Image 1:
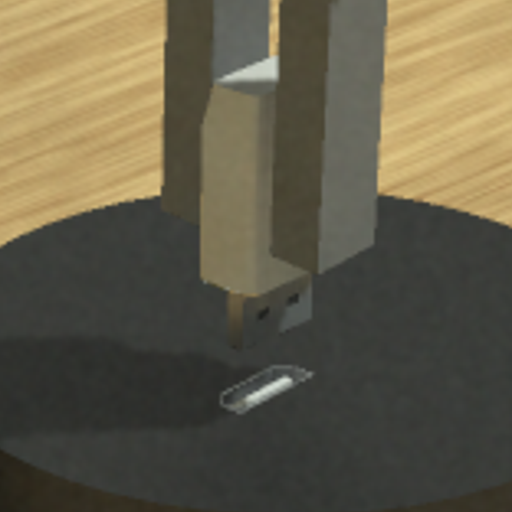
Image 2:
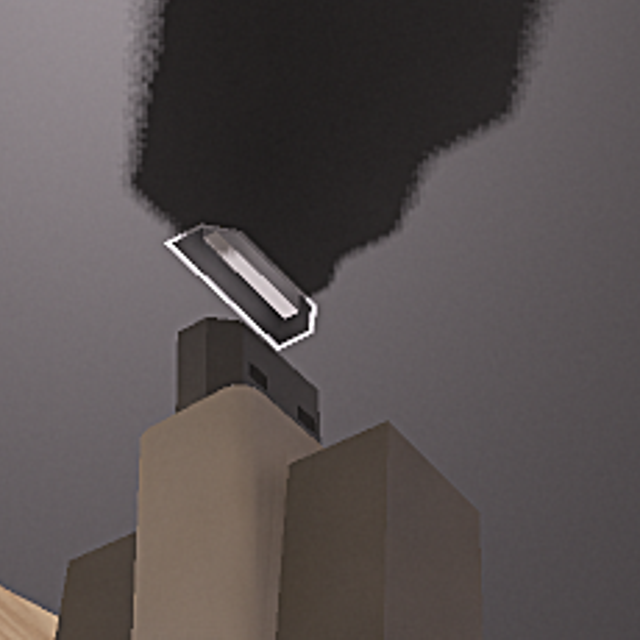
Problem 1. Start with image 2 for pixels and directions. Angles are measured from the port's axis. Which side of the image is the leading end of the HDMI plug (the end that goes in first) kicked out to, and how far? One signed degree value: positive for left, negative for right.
3°
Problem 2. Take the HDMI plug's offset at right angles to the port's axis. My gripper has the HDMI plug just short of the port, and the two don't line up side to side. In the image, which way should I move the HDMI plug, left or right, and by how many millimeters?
Left, 0.8 mm
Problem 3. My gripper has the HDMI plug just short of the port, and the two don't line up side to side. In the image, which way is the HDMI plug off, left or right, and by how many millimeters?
Right, 0.8 mm
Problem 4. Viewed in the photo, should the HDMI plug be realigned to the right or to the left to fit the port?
Left
